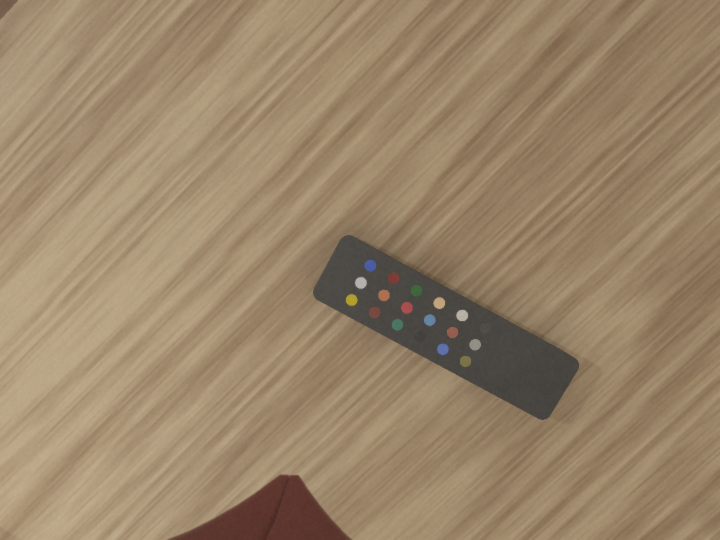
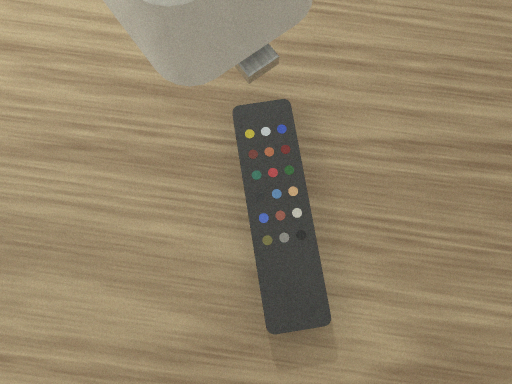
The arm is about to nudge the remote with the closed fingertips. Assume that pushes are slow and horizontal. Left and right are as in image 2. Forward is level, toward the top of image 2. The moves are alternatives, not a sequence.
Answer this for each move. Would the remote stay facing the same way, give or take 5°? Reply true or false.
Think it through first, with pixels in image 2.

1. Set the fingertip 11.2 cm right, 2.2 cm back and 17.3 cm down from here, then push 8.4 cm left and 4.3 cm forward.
Center of mass: (278, 212)
Path: (357, 177) to (245, 123)
Looking along the push, its line passes 5.2 cm right of the center of mass.
Pushing on the right turns it counterclockwise.
Answer: false

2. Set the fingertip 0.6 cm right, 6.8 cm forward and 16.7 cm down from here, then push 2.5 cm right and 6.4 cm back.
Center of mass: (278, 212)
Path: (217, 63) to (250, 141)
The line of the push goes through the center of mass.
That leaves almost no lever to turn it.
Answer: true
